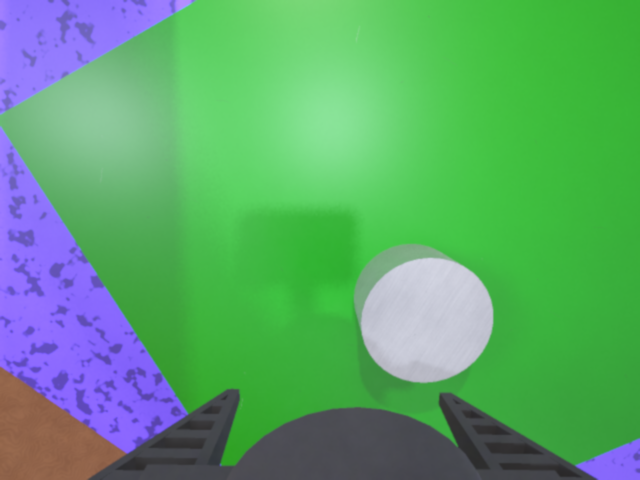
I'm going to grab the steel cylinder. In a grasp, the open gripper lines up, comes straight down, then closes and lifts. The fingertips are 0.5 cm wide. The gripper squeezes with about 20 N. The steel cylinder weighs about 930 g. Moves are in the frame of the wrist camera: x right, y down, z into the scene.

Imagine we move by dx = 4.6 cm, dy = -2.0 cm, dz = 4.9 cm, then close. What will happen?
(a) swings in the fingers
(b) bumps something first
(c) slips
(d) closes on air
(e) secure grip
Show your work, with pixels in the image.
Open fingertips: [349, 313] and [495, 316]
Their height above the table: 2.7 cm
Way in: clear.
The fingers overlap it by 0.9 cm from their tips.
Width at the pads: 6.5 cm
Once gripped, the pads press on it head-on.
Weight: about 930 g
Center of mass: [417, 308], 0.1 cm horizontally from the middle of where it's gripped
The pads can hold that.
Answer: e

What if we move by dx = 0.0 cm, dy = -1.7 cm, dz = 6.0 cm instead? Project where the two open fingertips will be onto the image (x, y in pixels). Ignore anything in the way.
[264, 315] and [401, 318]

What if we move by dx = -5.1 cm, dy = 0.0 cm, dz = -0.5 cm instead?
[97, 400] and [304, 403]
